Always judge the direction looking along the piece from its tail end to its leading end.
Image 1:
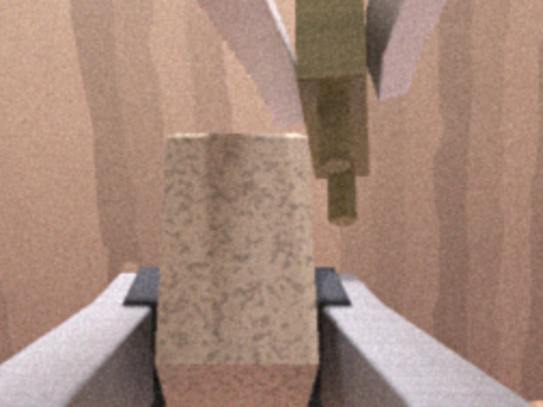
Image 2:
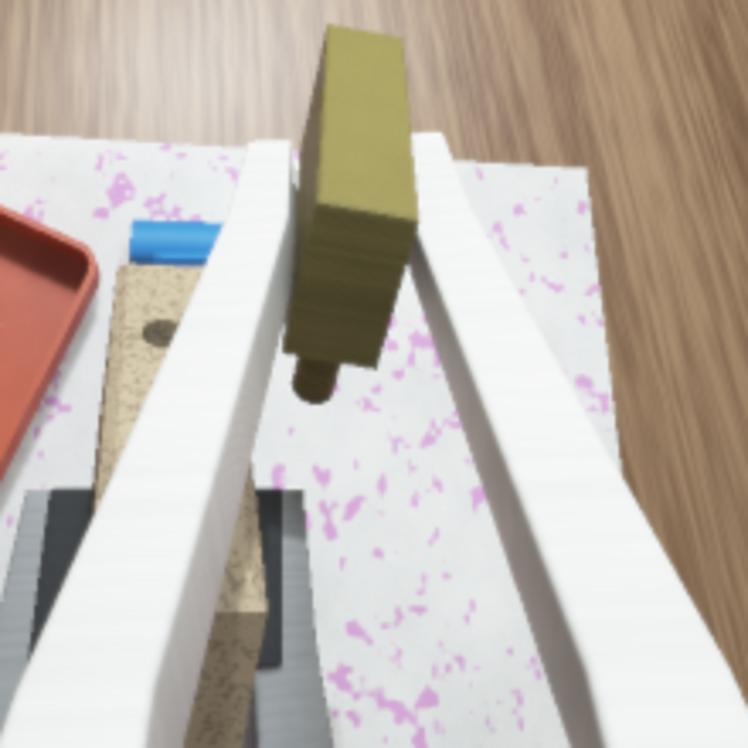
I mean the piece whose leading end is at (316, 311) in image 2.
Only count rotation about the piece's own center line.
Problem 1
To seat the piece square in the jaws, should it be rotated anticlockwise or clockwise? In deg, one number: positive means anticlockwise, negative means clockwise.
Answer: 2
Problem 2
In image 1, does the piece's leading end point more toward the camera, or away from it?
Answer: toward
